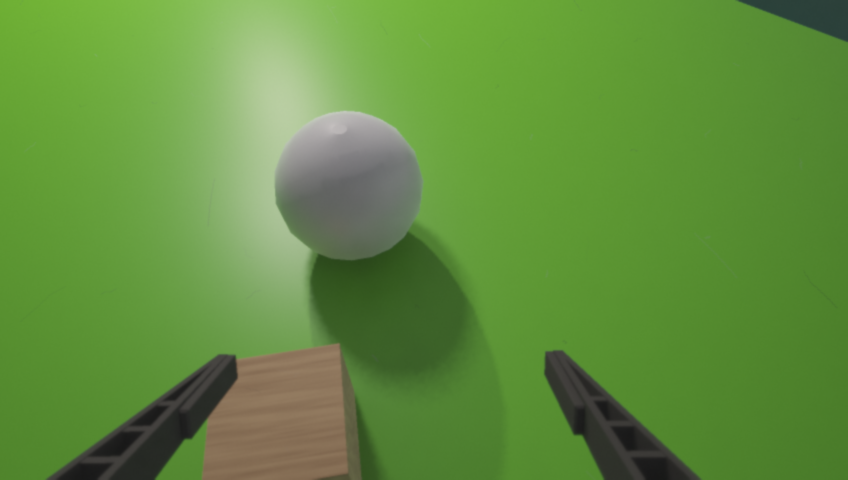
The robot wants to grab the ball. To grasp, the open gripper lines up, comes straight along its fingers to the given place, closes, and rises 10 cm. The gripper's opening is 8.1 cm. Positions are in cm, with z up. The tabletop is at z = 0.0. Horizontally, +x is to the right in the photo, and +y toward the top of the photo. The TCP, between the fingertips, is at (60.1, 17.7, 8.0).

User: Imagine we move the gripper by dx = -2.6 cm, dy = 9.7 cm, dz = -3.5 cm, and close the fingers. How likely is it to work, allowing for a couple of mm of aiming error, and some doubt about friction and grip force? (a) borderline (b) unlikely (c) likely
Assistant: a

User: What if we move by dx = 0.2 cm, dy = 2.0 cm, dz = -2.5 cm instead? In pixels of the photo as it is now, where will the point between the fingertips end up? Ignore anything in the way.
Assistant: (404, 339)

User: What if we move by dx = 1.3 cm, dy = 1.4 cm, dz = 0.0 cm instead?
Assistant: (440, 318)

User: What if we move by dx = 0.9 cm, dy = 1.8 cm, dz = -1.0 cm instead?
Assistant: (426, 323)

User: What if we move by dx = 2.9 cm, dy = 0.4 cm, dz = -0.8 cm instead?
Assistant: (495, 361)
